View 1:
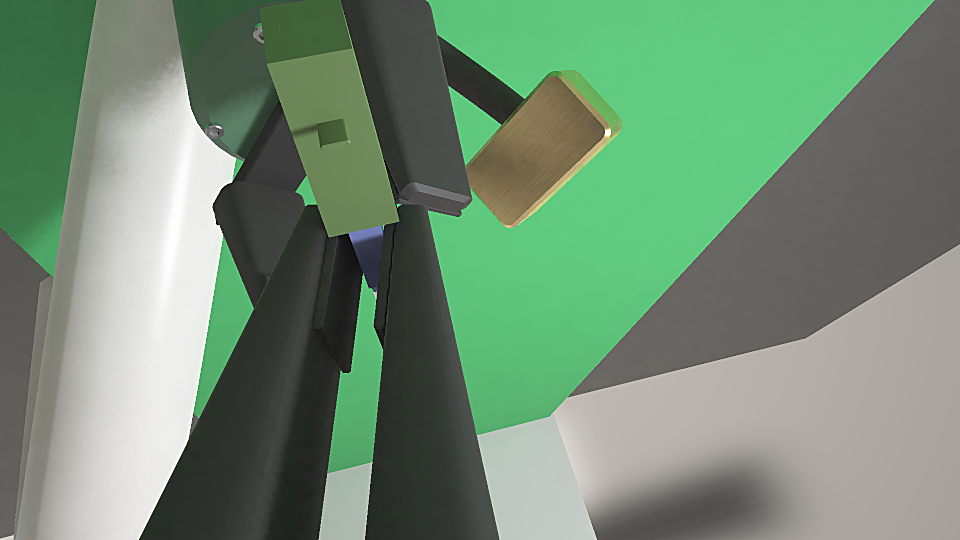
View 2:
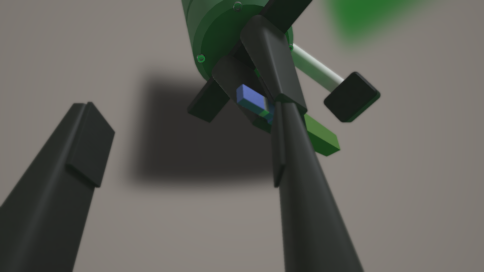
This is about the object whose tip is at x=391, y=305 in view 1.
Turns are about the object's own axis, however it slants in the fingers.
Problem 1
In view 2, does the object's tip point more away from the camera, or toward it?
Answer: toward
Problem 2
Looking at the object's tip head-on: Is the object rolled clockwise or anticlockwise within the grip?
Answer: clockwise
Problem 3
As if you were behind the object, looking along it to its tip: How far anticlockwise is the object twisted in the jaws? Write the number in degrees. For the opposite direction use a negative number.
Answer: 15.9
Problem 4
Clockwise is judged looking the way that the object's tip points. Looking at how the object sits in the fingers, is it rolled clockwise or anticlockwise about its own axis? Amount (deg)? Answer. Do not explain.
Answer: anticlockwise, 15.9°
